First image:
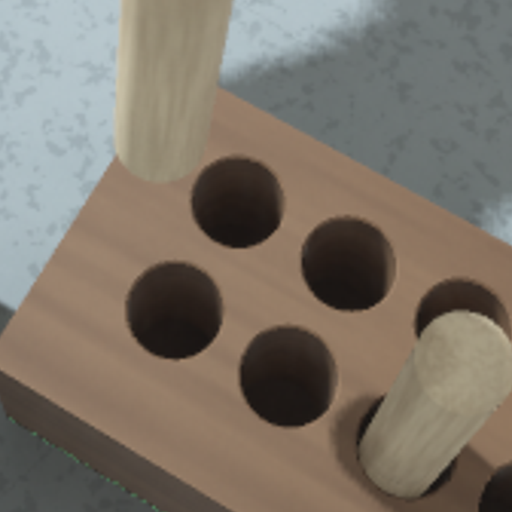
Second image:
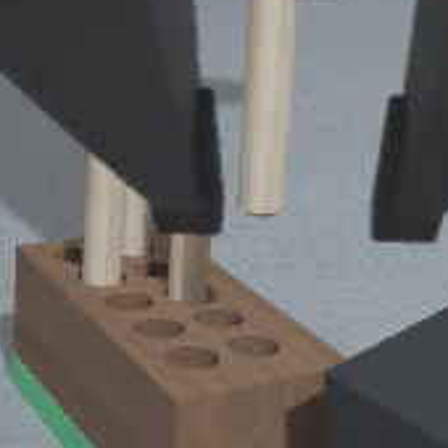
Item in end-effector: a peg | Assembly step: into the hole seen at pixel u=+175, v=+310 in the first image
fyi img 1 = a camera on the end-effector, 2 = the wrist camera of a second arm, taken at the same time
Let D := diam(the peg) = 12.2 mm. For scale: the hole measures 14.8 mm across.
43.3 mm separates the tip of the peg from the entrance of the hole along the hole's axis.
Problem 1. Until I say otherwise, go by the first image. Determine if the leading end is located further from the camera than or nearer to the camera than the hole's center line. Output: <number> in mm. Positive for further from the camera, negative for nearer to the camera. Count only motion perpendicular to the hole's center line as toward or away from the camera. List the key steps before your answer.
The first image: leading end at x=159, y=142, hole at x=175, y=310
The second image: leading end at x=260, y=211, hole at x=253, y=344
Let g be the gap along the axis, d the offset away from the first image's camera, and s the offset to the right in the first image
s ≈ -2.7 mm
In the first image it looks 21.3 mm out along the axis: 0.26 g + 0.96 d + 0.02 s = 21.3
In the second image it looks 34.5 mm out along the axis: 0.9 g - 0.39 d + 0.19 s = 34.5
Solving: g = 43.4 mm, d = 10.5 mm
Answer: +10.5

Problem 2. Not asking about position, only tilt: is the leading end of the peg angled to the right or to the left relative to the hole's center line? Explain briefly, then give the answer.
Leading end at x=159, y=142
30 mm back along its center line: x=171, y=44
If it were straight, that would be at x=160, y=46
The difference has a component of 11.3 px to the right
At about 8.68 px/mm, that's 11.3 / 8.68 = 1.3 mm
Its back end leans asin(1.3 / 30) = 2° that way, so its leading end points to the left
Answer: Left
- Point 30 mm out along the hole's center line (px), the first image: x=177, y=250
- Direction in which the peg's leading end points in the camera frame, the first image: [-0.08, 0.50, 0.86]
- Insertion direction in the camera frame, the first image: [-0.03, 0.49, 0.87]
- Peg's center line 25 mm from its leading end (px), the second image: x=265, y=118
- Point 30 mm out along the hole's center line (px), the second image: x=264, y=246
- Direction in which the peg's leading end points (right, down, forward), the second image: [-0.07, 0.95, 0.30]
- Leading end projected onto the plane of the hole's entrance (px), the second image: x=244, y=360
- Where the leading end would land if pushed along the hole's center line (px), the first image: x=159, y=243
